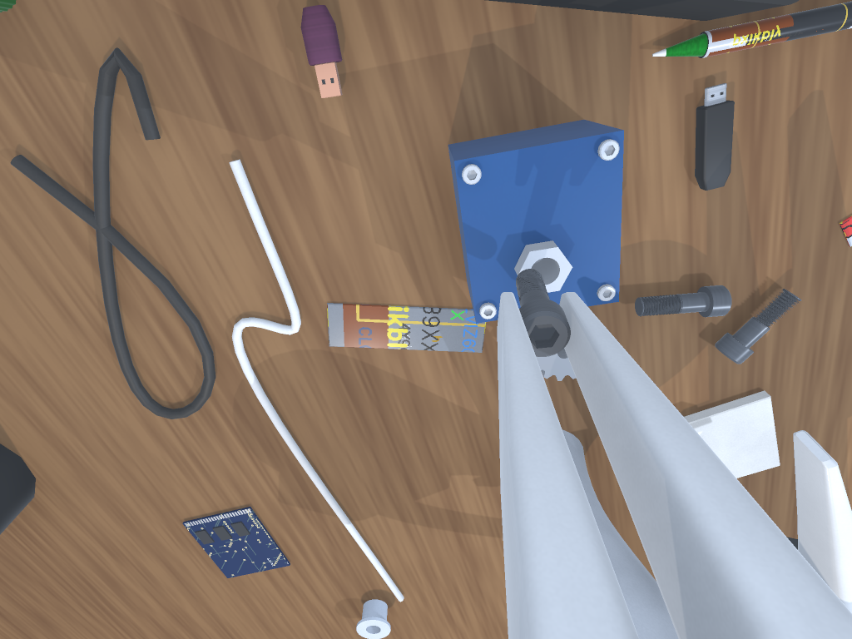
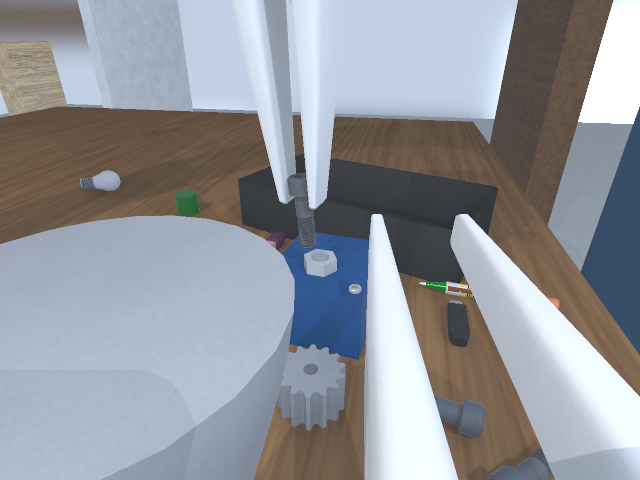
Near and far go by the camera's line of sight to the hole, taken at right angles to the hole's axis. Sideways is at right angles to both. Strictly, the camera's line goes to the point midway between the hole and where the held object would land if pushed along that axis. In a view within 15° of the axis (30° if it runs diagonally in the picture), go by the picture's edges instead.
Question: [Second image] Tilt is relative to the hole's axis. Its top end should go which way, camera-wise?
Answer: Toward the camera.
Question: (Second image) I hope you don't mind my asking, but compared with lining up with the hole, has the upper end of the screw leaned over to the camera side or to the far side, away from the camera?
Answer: Far side
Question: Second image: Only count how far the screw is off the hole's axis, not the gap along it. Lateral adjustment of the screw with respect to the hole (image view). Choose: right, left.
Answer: Right
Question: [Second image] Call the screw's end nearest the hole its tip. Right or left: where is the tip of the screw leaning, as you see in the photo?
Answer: right
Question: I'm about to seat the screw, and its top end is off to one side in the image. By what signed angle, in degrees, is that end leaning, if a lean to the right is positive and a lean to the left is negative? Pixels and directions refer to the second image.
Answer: -5°
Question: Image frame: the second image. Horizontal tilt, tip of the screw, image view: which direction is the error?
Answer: Right
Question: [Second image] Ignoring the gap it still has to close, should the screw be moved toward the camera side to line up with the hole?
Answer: Yes
